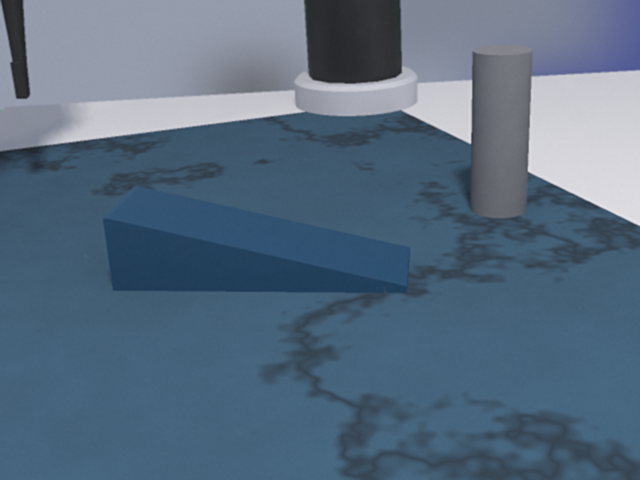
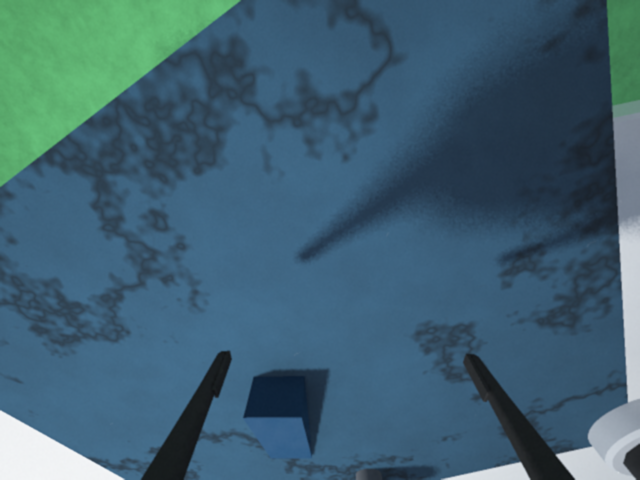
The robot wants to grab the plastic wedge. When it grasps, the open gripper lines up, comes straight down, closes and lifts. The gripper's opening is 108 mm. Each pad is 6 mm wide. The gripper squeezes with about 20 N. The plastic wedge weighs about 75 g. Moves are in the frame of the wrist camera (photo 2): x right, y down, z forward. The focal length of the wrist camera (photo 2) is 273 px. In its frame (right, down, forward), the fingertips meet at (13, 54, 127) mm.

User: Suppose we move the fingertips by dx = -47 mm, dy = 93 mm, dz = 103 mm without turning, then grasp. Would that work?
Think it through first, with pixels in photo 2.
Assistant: Open fingertips: (215, 412) and (343, 414)
Their height above the table: 5 mm
Way in: clear.
The fingers overlap it by 18 mm from their tips.
Width at the pads: 40 mm
Once gripped, the pads press on it head-on.
Weight: about 75 g
Center of mass: (282, 422), 1 mm horizontally from the middle of where it's gripped
The pads can hold that.
Answer: Yes

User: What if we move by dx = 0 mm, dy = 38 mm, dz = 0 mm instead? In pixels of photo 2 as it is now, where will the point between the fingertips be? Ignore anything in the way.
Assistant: (347, 438)

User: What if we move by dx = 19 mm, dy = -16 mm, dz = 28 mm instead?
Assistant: (375, 307)

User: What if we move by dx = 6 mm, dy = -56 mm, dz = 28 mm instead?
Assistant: (352, 236)

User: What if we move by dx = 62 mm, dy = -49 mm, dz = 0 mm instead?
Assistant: (481, 250)

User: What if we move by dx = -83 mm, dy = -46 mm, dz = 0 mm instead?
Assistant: (168, 257)

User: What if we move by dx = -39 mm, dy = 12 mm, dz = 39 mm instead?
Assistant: (277, 348)

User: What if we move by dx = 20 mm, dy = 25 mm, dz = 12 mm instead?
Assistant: (383, 396)

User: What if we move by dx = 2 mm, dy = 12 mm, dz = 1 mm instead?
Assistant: (351, 381)
